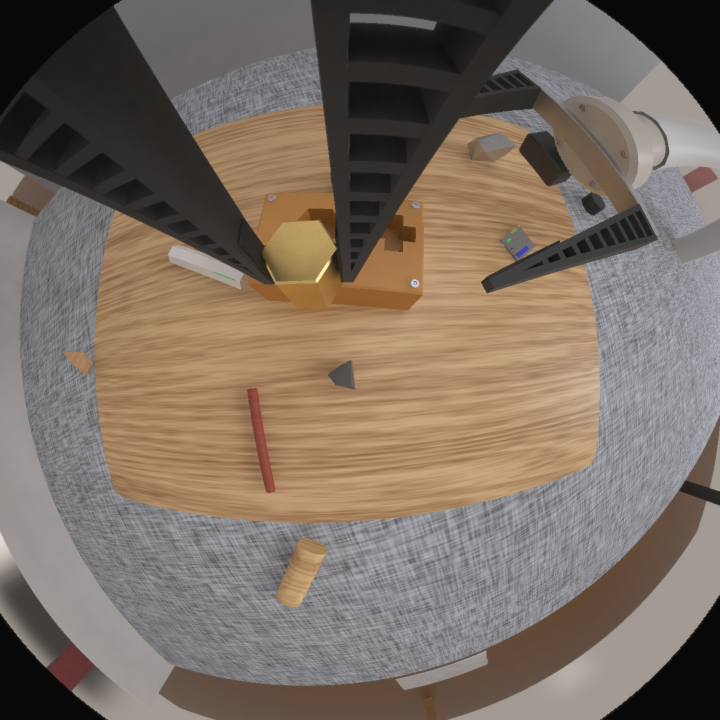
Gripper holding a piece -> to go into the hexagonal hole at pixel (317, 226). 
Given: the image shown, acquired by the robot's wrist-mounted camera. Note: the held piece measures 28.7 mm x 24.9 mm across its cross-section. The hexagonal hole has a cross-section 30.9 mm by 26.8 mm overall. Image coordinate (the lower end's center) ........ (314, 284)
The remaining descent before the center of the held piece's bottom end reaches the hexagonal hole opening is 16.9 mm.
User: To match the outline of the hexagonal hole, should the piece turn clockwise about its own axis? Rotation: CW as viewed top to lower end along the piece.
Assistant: yes
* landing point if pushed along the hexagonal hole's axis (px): (318, 294)
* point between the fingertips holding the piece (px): (308, 273)

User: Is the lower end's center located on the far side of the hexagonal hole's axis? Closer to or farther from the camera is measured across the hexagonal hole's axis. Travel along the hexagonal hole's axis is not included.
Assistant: no
